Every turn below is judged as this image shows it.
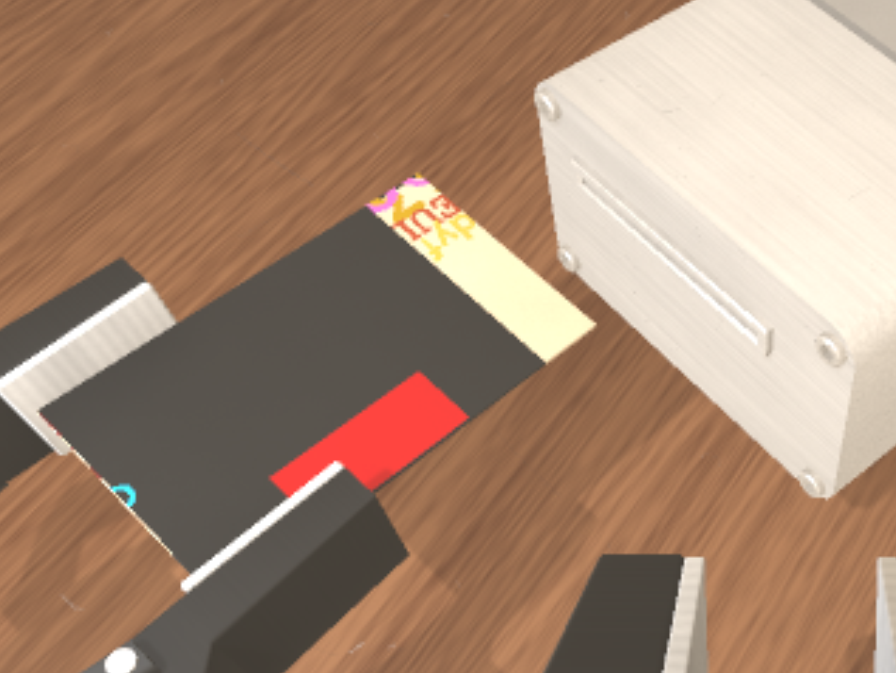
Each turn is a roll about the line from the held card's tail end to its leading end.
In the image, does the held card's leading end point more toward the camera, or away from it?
Away
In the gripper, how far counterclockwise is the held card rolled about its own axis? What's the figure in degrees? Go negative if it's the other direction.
-3.7
